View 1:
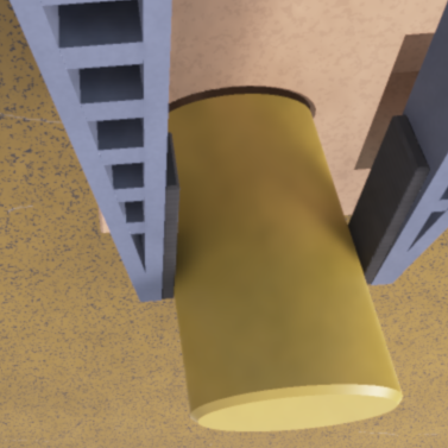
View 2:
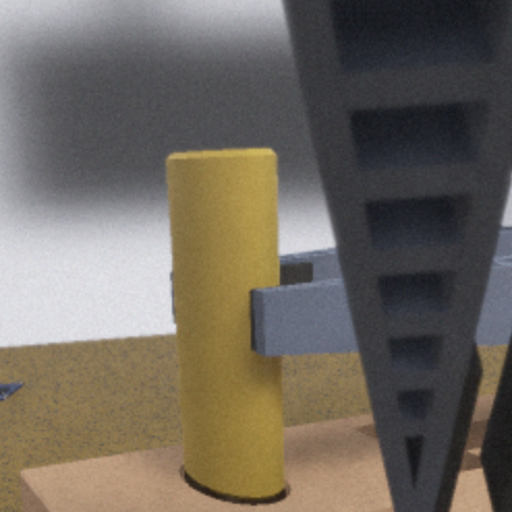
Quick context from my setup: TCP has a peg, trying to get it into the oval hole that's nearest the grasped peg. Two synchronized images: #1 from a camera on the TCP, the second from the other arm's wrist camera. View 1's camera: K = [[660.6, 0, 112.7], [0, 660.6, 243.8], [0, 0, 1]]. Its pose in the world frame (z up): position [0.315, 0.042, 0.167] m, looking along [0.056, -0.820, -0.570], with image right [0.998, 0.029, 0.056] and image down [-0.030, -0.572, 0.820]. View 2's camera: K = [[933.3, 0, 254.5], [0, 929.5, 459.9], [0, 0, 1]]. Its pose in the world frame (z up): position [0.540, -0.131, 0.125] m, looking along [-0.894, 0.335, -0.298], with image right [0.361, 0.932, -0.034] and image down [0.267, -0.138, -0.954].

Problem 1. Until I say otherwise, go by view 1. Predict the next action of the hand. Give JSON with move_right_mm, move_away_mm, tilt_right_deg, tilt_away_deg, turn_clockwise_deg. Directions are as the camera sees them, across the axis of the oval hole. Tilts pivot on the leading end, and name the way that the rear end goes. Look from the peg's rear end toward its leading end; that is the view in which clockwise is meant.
{"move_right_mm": 0.1, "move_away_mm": 0.0, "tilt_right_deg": 0, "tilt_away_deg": 0, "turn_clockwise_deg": 0}
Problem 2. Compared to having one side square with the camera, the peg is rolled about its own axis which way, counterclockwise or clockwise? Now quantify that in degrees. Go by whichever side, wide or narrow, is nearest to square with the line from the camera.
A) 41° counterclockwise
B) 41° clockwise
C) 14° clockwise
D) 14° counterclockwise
C
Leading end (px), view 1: (231, 121)
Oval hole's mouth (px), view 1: (231, 120)
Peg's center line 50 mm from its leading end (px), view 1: (274, 311)
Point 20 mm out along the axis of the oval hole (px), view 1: (246, 187)
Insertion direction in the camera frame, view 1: [-0.06, -0.82, 0.57]
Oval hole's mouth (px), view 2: (233, 478)
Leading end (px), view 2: (232, 477)
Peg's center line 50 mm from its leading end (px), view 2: (223, 251)
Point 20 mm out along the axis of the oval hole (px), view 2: (229, 392)
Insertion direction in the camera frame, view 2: [0.03, 0.95, 0.30]
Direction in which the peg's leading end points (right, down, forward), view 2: [0.03, 0.95, 0.30]
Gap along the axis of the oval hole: 0.02 cm
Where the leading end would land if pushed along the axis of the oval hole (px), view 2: (232, 478)
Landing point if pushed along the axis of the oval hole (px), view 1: (231, 120)
